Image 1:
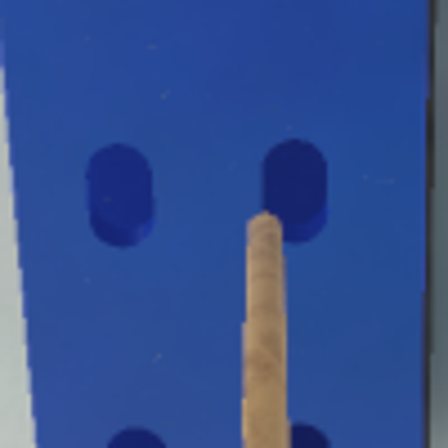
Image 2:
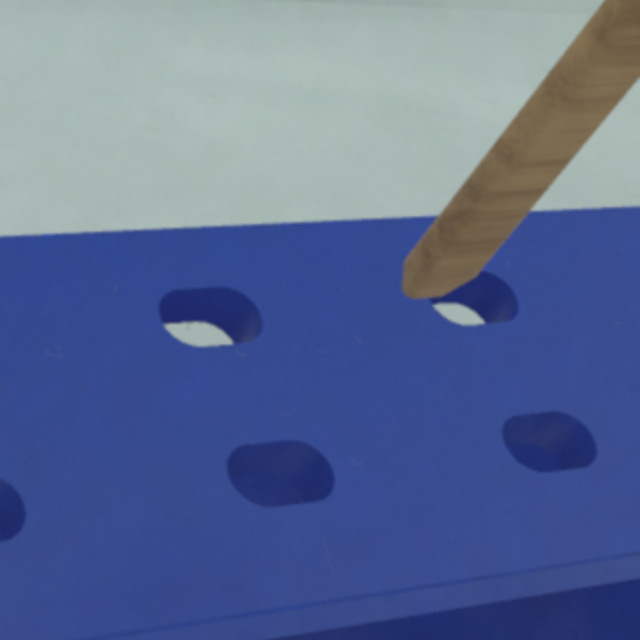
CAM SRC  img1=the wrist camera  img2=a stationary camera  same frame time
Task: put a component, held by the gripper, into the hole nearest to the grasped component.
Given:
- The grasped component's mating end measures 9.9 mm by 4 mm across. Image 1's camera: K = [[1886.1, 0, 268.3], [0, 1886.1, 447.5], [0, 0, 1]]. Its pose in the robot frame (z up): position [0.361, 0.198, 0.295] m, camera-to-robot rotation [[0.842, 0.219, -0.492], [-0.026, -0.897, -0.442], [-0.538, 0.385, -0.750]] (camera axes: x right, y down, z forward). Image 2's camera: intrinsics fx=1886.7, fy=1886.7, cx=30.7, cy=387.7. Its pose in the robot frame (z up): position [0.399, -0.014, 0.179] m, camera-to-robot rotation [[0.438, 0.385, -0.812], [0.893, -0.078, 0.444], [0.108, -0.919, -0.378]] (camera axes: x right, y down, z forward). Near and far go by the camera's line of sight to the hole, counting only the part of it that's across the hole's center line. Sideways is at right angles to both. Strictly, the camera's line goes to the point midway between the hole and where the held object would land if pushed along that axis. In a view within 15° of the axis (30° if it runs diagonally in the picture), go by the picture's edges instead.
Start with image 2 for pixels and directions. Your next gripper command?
Twist the component 2.7° clockwise, as seen from its rear end. Move the component 0.006 m towards the camera. Then slide it straight in.
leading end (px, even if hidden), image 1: (266, 241)
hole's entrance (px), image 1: (294, 192)
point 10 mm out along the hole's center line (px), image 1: (295, 216)
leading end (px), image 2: (423, 289)
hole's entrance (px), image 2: (281, 473)
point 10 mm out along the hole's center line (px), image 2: (317, 428)
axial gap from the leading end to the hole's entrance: 0.032 m
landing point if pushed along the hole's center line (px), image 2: (300, 444)
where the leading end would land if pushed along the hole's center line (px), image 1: (266, 161)
